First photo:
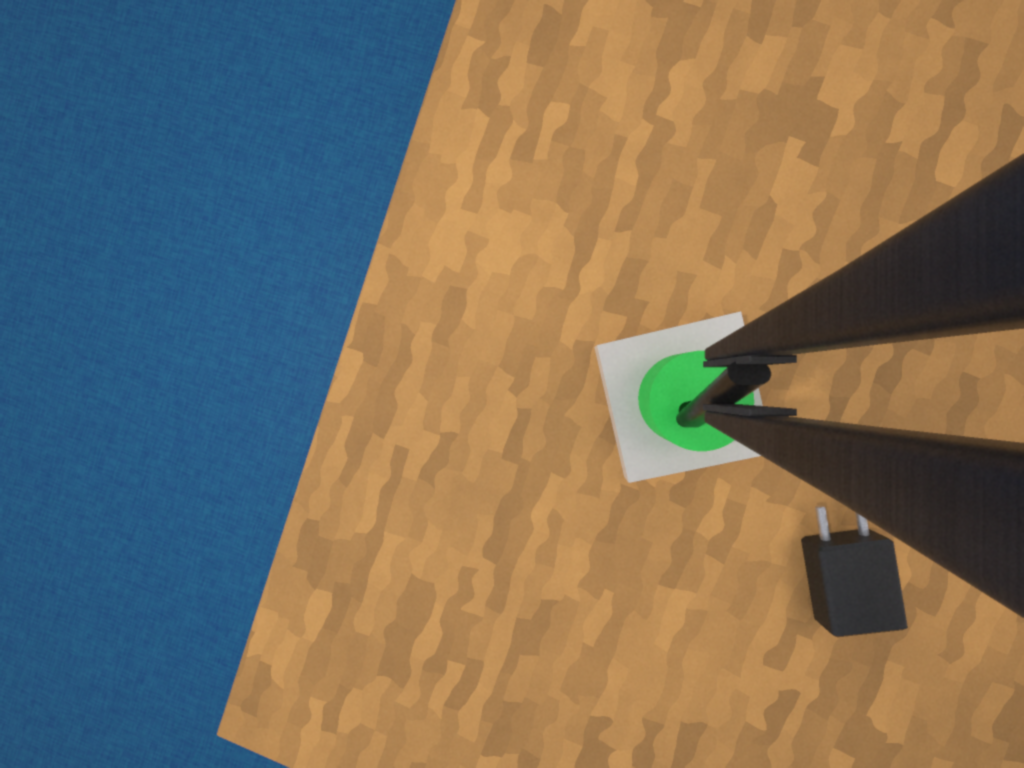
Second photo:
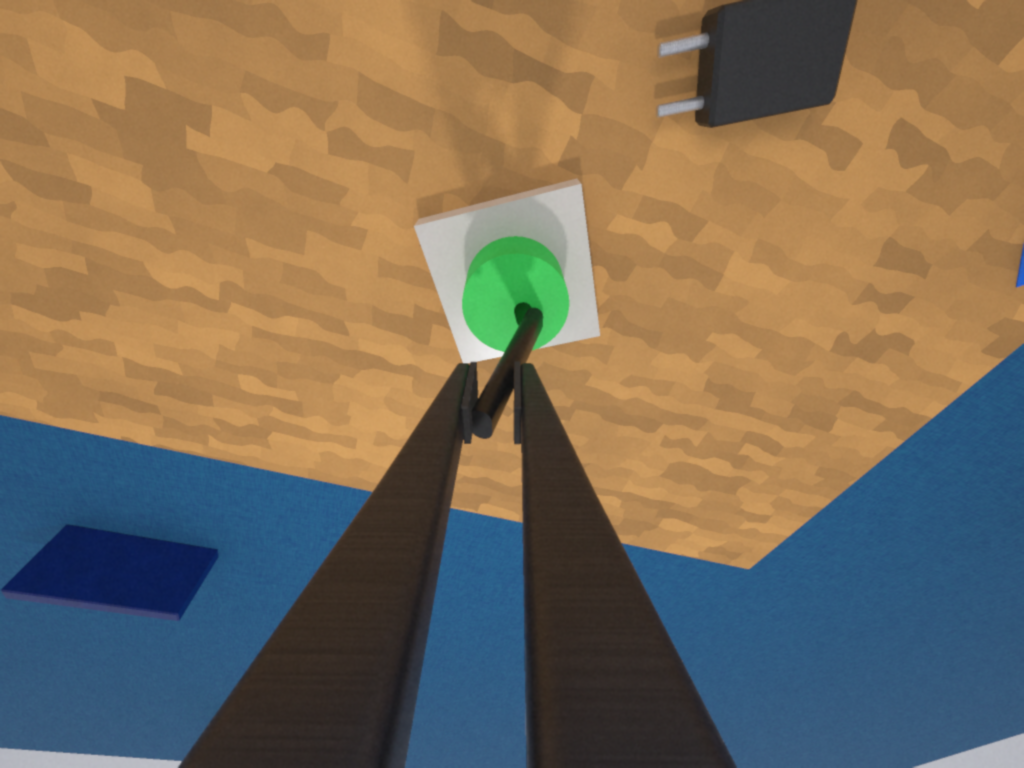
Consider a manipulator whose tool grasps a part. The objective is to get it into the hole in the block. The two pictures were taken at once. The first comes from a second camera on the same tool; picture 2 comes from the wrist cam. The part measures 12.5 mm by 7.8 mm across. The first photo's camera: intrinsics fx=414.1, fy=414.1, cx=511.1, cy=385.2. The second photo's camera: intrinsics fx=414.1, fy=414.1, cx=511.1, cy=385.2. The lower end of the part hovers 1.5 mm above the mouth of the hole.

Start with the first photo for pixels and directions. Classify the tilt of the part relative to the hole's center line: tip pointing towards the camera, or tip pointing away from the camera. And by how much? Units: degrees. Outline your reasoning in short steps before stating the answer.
Tip at [690, 419]
50 mm back along its center line: [728, 389]
If it were straight, that would be at [740, 434]
The difference has a component of 20.7 px towards the camera
At about 3.02 px/mm, that's 20.7 / 3.02 = 6.9 mm
Its tail end leans asin(6.9 / 50) = 8° that way, so its tip points away from the camera
So: away, 8 degrees
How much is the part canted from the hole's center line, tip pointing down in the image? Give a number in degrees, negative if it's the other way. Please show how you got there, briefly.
Tip at [690, 419]
50 mm back along its center line: [728, 389]
If it were straight, that would be at [740, 434]
The difference has a component of 40.5 px up in the image
At about 2.91 px/mm, that's 40.5 / 2.91 = 13.9 mm
Its tail end leans asin(13.9 / 50) = 16° that way, so its tip points down in the image
So: +16
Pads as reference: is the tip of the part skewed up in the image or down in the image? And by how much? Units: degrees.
down, 17 degrees
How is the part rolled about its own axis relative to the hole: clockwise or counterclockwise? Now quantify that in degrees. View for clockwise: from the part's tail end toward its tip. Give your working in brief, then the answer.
Across its tip, its midline runs from [689, 411] to [690, 427]
Matched to the hole, that would run from [687, 411] to [692, 427]
So it's rolled about 13° clockwise
So: clockwise, 13 degrees
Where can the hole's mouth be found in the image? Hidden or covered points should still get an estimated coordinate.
[692, 409]
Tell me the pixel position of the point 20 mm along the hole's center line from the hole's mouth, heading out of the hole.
[709, 412]
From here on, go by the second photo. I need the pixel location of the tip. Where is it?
[534, 320]
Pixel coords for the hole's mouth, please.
[524, 315]
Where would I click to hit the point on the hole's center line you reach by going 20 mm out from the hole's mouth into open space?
[525, 337]
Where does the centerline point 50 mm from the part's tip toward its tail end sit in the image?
[498, 389]
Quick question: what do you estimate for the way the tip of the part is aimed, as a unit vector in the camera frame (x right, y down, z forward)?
[0.29, -0.61, 0.74]
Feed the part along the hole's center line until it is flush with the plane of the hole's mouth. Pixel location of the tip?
[534, 318]
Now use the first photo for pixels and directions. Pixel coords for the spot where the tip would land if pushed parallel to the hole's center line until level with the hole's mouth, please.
[689, 418]
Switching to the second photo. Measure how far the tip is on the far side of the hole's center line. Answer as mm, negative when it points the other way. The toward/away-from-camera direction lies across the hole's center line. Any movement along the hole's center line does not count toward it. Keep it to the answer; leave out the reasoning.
+2.0
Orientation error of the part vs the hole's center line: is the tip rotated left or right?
right
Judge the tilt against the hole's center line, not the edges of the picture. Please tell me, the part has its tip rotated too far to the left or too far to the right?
Too far to the right.
